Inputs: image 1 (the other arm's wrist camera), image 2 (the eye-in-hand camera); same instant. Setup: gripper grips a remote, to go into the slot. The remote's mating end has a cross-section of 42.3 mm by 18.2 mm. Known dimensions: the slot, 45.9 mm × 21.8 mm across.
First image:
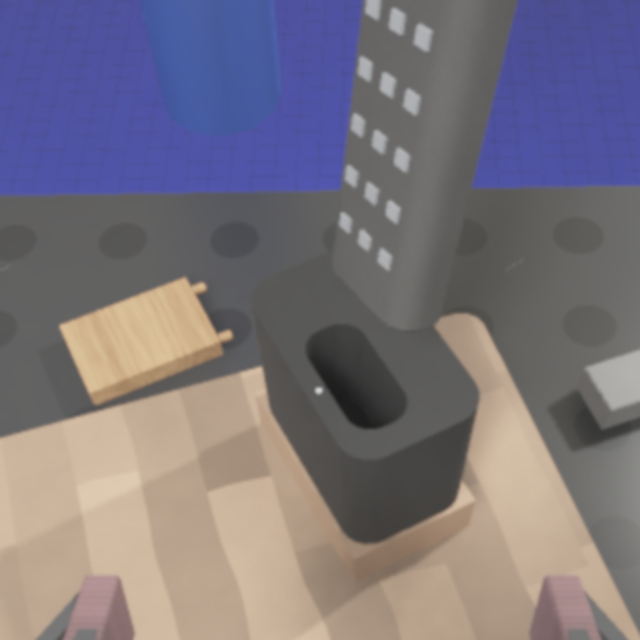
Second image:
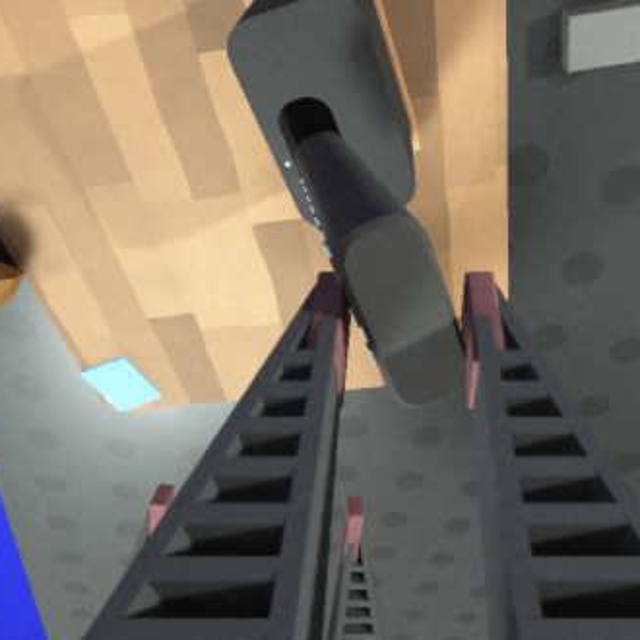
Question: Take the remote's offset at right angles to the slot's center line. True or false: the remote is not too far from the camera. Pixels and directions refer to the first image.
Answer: False
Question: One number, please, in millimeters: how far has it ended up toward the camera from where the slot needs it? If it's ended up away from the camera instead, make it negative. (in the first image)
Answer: -2.1 mm
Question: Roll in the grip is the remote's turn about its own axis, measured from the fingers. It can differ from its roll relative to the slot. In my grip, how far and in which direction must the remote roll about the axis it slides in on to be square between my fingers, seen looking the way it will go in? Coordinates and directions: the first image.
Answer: 19° clockwise
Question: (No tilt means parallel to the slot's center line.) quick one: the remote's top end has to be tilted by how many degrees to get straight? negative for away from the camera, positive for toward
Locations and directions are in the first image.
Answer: +17°
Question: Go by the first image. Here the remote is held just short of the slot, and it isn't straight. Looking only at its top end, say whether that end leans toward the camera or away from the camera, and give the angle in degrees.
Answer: Away from the camera, 17°
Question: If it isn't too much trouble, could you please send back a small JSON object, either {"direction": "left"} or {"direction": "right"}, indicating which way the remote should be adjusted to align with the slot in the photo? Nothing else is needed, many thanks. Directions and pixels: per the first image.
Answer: {"direction": "left"}
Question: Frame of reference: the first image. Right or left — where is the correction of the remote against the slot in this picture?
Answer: Left
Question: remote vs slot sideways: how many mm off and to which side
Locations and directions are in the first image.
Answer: 8.5 mm, right
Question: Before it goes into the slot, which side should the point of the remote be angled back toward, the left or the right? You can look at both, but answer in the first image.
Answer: It should be angled back toward the right.
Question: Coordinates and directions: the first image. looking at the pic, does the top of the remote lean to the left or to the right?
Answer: right
